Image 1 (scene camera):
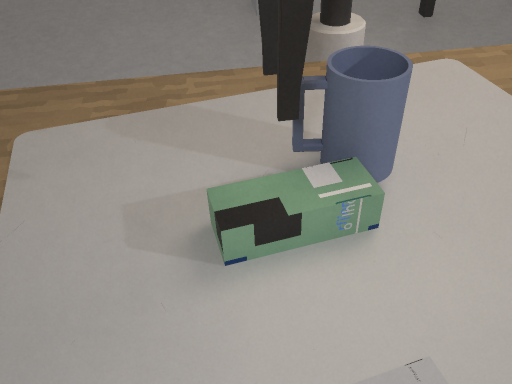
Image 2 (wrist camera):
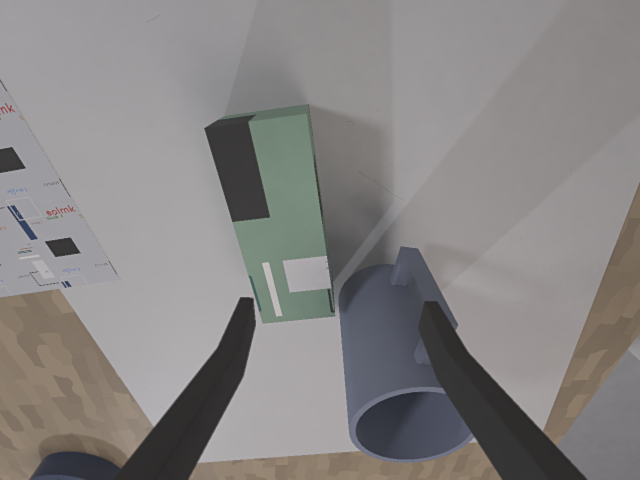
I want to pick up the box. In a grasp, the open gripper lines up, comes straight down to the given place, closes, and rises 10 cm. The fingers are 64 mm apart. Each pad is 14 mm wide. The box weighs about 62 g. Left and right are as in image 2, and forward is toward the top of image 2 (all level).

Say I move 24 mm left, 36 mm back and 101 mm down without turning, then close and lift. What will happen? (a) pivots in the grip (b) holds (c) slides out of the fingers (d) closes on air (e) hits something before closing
b

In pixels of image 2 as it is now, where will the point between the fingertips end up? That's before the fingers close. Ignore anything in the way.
(295, 252)

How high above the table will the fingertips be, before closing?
6 mm
